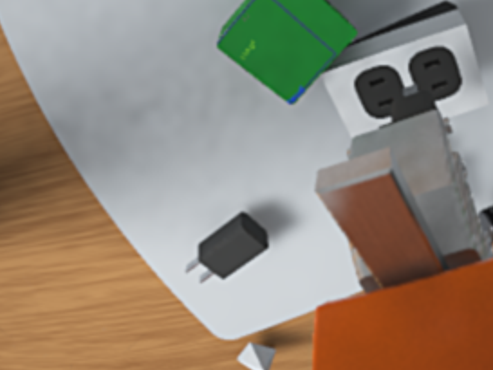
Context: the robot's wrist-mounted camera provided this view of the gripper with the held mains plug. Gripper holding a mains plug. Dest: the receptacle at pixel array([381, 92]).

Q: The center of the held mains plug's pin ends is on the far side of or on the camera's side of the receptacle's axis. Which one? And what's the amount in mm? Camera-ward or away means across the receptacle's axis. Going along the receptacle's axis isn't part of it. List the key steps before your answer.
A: Tip at [414, 98], receptacle at [381, 92]
Gap along the axis ≈ 18.8 mm
Pushed straight in, it lands at [411, 79]
Its miss has a component of 10.6 px towards the camera
Scale that way ≈ 1.77 px/mm
Offset = 10.6 / 1.77 = 6.0 mm
Answer: camera's side, 6.0 mm

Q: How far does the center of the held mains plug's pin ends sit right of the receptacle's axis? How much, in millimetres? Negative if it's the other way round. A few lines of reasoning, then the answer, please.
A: Tip at [414, 98], receptacle at [381, 92]
Gap along the axis ≈ 18.8 mm
Pushed straight in, it lands at [411, 79]
Its miss has a component of 31.0 px right
Scale that way ≈ 2.0 px/mm
Offset = 31.0 / 2.0 = 15.5 mm
Answer: +15.5

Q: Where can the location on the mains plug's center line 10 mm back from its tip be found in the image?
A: [416, 109]

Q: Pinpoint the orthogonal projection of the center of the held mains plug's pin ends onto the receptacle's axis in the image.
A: [382, 112]
